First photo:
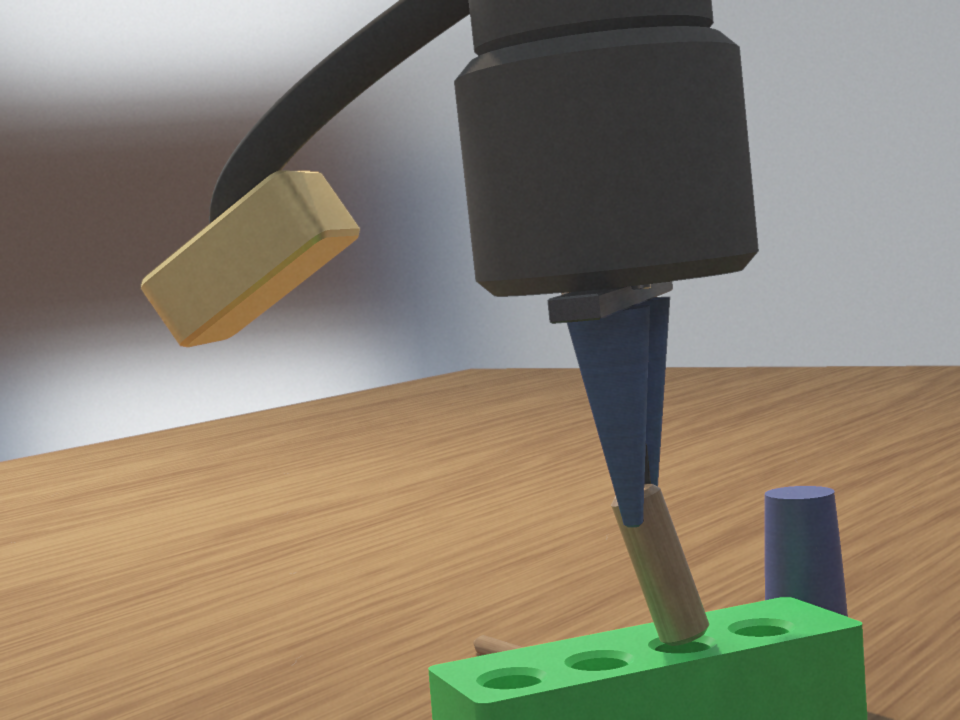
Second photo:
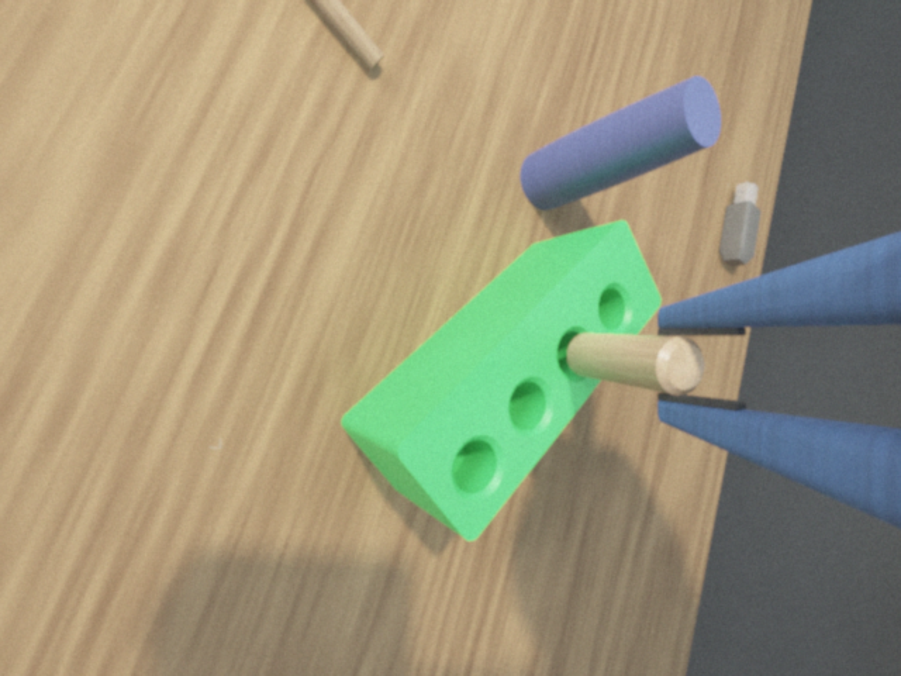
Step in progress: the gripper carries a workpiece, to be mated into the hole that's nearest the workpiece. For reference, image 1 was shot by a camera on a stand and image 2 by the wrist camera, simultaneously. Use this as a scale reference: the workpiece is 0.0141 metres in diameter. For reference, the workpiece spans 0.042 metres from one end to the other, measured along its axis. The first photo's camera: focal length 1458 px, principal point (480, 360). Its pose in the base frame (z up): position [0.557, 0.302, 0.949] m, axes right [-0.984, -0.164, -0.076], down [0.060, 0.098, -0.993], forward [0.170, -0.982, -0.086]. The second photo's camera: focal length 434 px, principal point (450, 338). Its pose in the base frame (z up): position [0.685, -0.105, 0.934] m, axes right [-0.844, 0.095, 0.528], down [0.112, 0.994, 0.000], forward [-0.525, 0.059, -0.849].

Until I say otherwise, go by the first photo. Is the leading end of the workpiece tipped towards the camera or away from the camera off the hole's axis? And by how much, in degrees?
1° towards
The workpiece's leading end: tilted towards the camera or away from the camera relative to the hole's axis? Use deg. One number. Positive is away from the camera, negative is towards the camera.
-1
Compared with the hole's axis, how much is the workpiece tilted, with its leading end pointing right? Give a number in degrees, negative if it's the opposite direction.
+16
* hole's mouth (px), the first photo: (682, 643)
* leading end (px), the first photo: (686, 637)
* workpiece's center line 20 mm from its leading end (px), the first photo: (661, 568)
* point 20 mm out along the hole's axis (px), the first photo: (677, 570)
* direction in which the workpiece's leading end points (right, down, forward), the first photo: [0.34, 0.94, 0.04]
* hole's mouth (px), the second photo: (576, 354)
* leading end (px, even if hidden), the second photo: (583, 354)
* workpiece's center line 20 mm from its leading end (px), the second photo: (623, 359)
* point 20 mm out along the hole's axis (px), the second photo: (629, 356)
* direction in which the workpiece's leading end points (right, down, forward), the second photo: [-0.28, -0.03, 0.96]
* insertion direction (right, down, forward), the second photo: [-0.53, 0.00, 0.85]
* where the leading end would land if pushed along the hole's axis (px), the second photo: (579, 354)
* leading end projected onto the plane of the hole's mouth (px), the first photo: (687, 643)
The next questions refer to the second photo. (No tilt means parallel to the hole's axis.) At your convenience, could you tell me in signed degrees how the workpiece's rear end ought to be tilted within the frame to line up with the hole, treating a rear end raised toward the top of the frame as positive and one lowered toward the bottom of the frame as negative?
+3°
